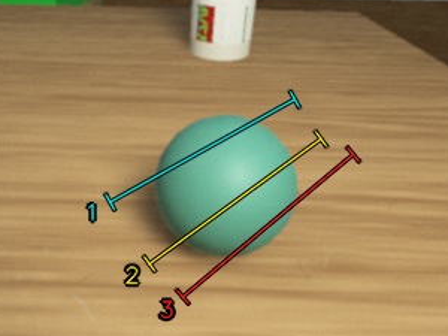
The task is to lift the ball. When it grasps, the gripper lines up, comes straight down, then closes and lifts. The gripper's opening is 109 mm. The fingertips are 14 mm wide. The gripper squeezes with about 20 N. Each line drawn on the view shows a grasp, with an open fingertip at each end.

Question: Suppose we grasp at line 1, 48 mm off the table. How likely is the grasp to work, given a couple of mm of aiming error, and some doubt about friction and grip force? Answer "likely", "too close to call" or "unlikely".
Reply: unlikely
